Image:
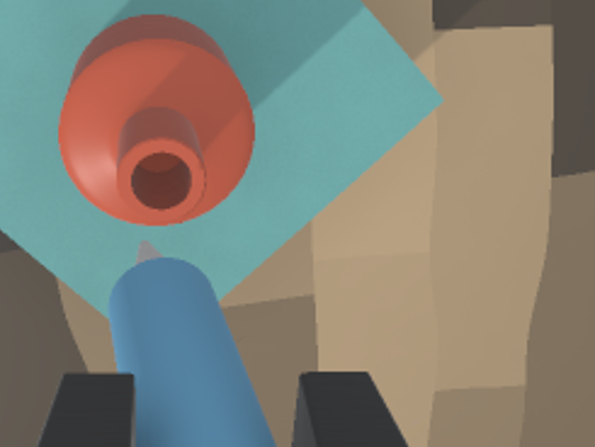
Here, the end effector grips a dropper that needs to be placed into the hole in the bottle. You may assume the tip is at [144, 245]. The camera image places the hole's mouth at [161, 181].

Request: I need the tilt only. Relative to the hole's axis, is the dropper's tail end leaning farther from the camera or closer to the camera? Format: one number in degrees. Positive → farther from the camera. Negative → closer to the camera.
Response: 0

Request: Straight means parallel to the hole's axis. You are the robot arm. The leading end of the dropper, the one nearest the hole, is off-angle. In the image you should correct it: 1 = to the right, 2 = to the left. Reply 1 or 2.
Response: 1

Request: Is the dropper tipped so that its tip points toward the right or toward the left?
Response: Its tip points toward the left.

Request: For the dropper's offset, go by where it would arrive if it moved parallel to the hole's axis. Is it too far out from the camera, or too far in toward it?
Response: Too far out from the camera, 8 mm.
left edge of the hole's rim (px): [131, 183]
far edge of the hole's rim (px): [163, 209]
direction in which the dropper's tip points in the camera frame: [-0.14, -0.45, 0.88]
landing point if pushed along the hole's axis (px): [144, 222]
